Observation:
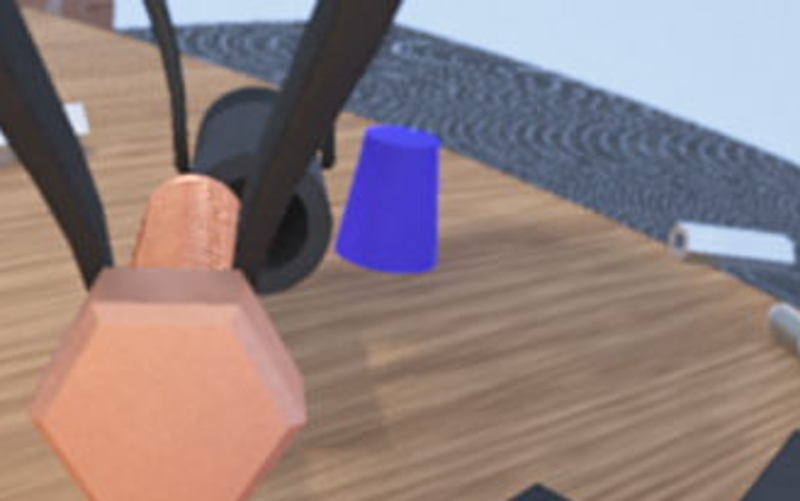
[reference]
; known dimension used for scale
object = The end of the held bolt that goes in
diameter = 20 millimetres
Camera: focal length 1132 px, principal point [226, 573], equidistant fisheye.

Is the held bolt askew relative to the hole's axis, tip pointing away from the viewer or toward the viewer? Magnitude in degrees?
0.0 deg

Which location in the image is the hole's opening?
[256, 225]

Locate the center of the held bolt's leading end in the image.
[194, 222]

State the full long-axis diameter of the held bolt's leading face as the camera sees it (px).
94 px

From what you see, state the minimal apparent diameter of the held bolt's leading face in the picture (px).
87 px

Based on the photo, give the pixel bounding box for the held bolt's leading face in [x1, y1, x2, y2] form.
[147, 177, 240, 265]

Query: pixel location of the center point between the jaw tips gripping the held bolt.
[175, 365]

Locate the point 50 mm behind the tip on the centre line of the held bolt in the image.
[179, 319]

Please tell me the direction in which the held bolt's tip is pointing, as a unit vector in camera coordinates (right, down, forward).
[0.02, -0.58, 0.82]

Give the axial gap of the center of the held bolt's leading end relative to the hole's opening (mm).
3.5 mm

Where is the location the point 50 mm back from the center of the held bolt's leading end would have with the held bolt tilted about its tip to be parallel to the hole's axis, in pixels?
[179, 319]

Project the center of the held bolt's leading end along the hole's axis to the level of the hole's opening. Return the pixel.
[195, 216]

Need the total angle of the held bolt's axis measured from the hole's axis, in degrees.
0.0 deg
